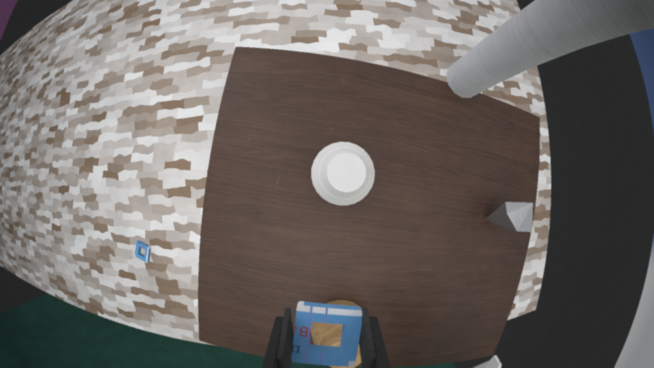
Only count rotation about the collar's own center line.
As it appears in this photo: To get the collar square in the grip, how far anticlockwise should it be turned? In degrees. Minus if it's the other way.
6
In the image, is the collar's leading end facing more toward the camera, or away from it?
away
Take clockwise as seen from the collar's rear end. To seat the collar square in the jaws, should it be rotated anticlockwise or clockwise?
anticlockwise
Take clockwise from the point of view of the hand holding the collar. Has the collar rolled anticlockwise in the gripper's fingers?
no
